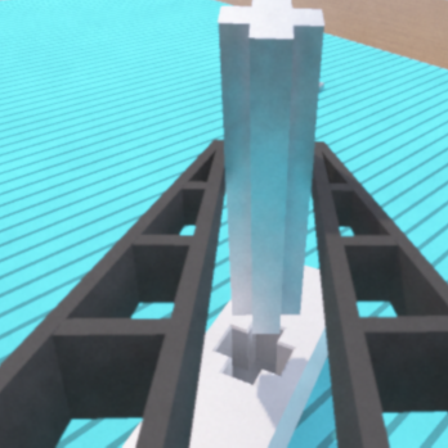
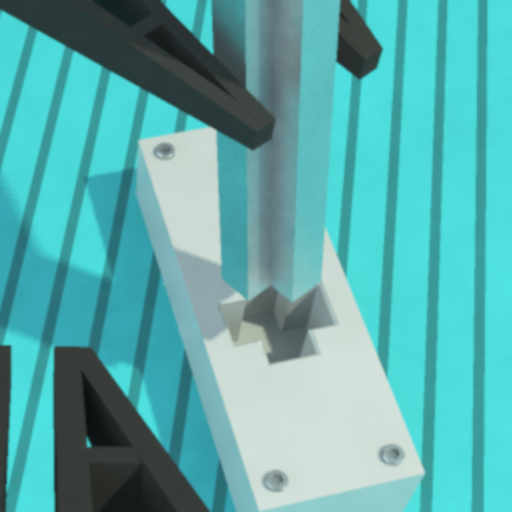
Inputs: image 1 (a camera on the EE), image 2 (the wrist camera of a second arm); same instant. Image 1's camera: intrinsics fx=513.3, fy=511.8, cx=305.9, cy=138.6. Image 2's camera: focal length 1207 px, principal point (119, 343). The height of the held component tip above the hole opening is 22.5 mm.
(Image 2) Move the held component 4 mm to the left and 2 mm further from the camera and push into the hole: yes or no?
No. That move goes the wrong way. Swing the held component's back end 7.7 degrees to the right and 4.6 degrees nearer to the camera, pivoting on its tip. Roll it 25.1 degrees clockwise, as seen from its back end. Shift the held component 4 mm to the right and 2 mm further from the camera. Then slide it straight in.
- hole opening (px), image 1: (254, 349)
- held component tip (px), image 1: (266, 303)
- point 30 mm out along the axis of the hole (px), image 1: (253, 283)
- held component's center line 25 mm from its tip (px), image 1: (267, 251)
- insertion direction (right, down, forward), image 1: [-0.03, 0.89, 0.46]
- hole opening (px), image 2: (277, 312)
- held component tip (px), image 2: (271, 263)
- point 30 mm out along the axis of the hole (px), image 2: (295, 238)
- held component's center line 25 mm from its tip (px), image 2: (273, 182)
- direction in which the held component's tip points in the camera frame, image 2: [0.09, 0.59, 0.80]
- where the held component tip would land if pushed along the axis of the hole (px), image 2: (259, 317)
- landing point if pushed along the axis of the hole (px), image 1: (266, 352)
